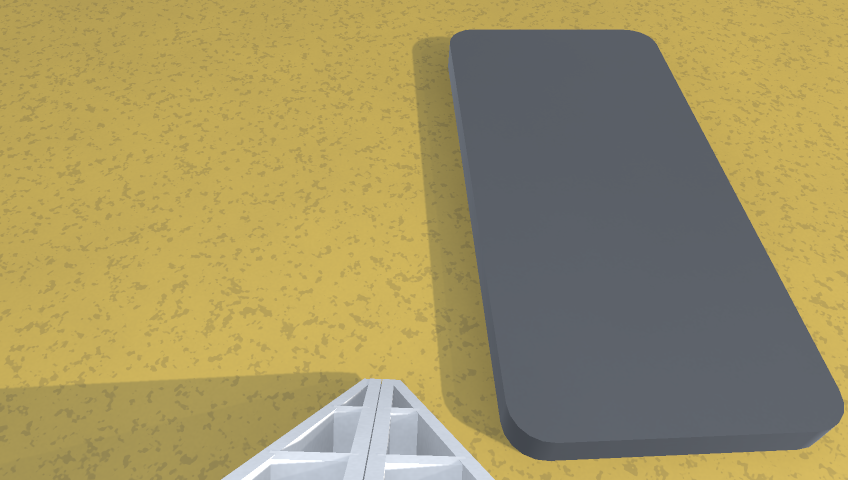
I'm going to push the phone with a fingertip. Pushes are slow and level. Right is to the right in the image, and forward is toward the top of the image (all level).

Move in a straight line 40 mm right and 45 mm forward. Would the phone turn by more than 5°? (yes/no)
yes
